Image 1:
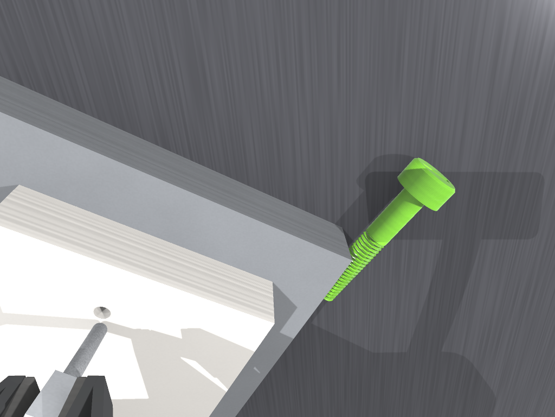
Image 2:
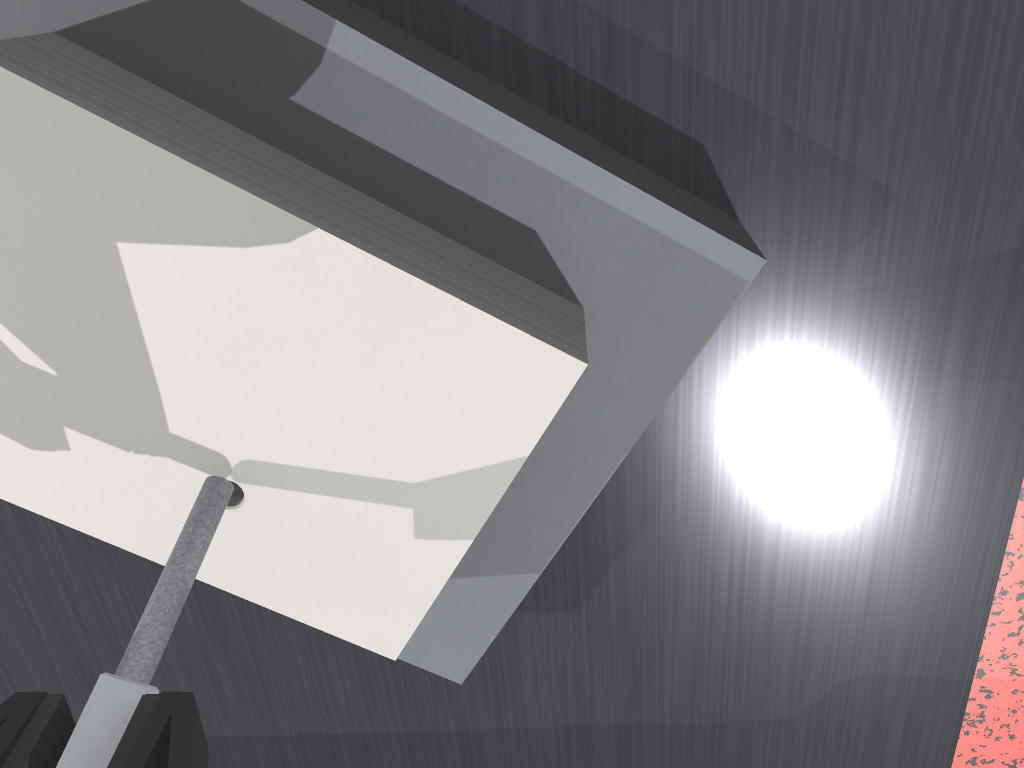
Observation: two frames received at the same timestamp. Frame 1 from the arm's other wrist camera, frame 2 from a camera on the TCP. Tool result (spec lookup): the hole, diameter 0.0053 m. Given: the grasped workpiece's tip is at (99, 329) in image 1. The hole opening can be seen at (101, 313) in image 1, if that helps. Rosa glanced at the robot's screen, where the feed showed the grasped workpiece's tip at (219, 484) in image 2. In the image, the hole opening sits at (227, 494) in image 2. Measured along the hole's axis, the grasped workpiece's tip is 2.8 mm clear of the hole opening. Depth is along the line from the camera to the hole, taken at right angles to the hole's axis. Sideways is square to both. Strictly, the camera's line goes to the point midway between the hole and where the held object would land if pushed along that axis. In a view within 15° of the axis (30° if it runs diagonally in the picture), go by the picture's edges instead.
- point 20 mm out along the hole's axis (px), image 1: (80, 364)
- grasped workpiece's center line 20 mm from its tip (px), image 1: (80, 361)
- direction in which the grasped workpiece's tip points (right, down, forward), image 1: [-0.13, -0.16, 0.98]
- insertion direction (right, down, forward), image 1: [-0.05, -0.50, 0.86]
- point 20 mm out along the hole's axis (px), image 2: (176, 577)
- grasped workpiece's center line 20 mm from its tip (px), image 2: (167, 600)
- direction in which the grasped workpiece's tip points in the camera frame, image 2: [0.13, -0.74, 0.66]
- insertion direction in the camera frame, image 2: [0.05, -0.46, 0.89]
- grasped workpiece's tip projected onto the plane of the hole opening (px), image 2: (226, 474)
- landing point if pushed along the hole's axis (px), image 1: (102, 322)
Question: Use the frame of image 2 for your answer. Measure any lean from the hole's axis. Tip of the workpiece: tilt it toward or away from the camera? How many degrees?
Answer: Away, 20°
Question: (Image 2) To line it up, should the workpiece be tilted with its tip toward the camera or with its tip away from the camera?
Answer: Tilt it 20° with its tip away from the camera.
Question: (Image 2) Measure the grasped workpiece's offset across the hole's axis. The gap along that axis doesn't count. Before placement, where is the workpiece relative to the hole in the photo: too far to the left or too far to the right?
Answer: It's too far to the left.
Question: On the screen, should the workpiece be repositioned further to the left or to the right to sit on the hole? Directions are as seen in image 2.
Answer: It should be repositioned further to the right.
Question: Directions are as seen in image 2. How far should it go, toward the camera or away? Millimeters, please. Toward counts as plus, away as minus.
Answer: -3.7 mm
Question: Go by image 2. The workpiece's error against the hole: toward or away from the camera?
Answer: Toward
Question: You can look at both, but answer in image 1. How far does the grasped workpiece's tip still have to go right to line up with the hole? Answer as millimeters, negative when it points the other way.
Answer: -1.4
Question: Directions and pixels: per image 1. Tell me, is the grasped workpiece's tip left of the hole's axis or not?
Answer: no
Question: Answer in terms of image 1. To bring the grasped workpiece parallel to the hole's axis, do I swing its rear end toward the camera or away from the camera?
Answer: away
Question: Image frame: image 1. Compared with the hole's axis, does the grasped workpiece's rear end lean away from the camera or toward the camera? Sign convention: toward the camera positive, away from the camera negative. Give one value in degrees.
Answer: 21
